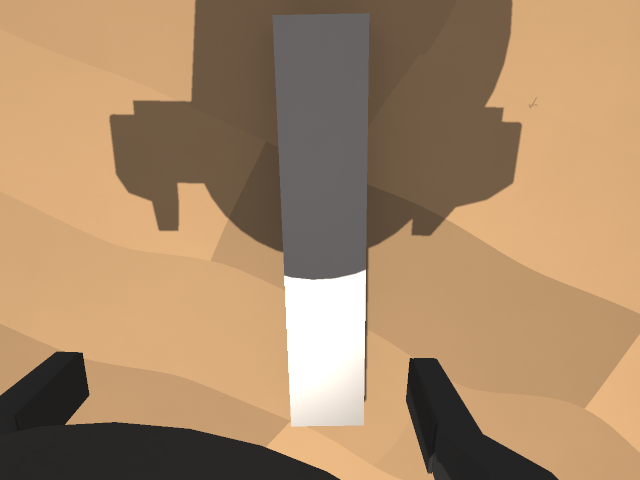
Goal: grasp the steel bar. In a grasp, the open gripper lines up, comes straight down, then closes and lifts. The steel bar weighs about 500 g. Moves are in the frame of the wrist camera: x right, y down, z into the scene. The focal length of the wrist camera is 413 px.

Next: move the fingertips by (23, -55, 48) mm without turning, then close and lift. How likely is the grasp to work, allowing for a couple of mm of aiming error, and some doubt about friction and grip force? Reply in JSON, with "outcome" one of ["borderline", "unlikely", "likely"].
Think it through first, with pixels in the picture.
Open fingertips: (219, 185) and (441, 190)
Their height above the table: 8 mm
Way in: clear.
The fingers overlap it by 5 mm from their tips.
Width at the pads: 31 mm
Once gripped, the pads press on it head-on.
Weight: about 500 g
Center of mass: (324, 244), 23 mm horizontally from the middle of where it's gripped
The pads can hold that.
Answer: {"outcome": "likely"}

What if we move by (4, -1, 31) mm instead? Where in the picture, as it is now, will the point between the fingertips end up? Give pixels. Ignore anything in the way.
(276, 341)

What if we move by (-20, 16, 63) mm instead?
(225, 366)
